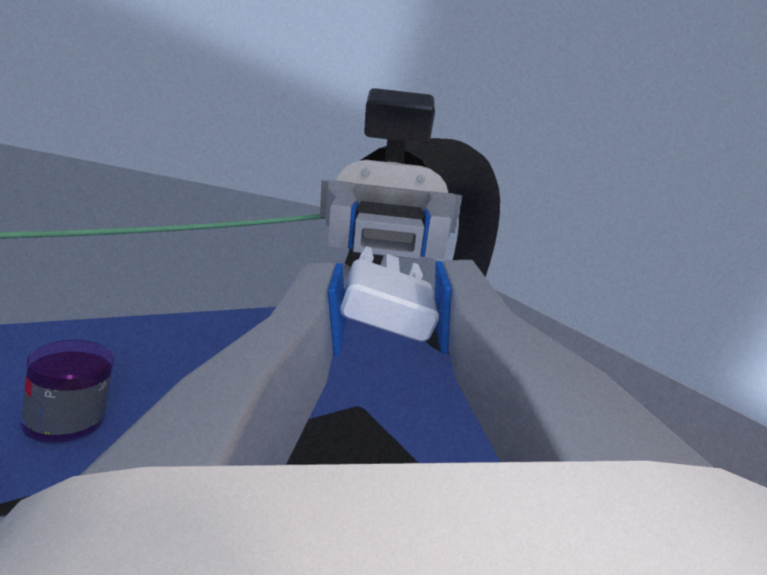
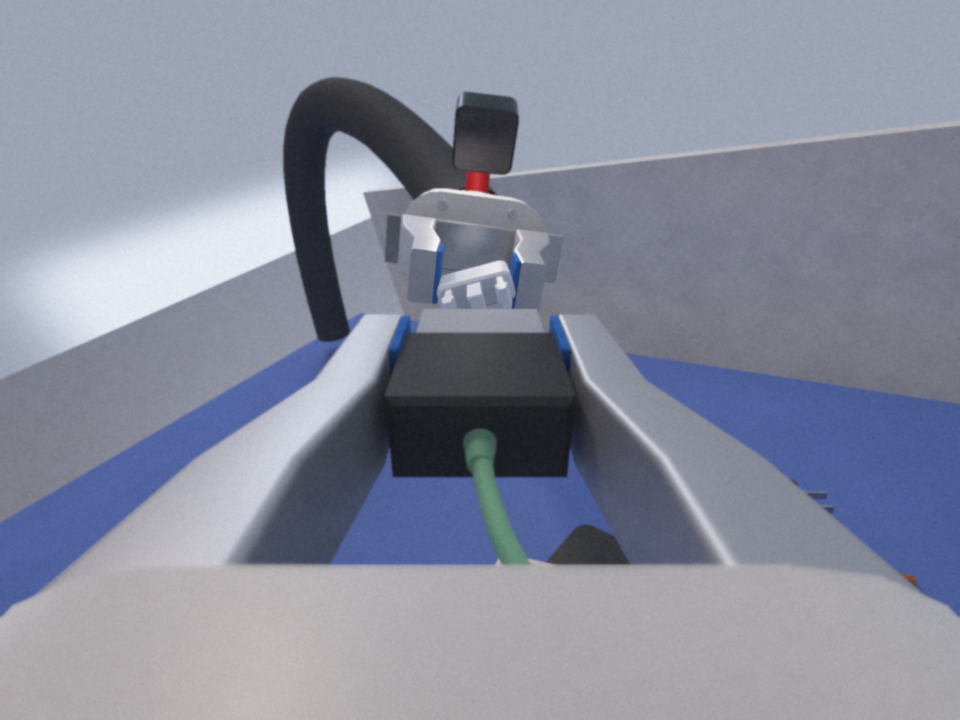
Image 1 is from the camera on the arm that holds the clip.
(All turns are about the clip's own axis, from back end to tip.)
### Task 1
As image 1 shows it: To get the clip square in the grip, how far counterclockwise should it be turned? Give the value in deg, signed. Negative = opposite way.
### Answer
22

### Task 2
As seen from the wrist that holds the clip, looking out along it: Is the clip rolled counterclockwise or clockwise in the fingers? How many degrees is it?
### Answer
clockwise, 22°

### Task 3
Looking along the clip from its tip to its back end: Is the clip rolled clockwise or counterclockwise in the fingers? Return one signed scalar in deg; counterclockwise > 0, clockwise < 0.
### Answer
22

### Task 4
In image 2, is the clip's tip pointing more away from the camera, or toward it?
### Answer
toward
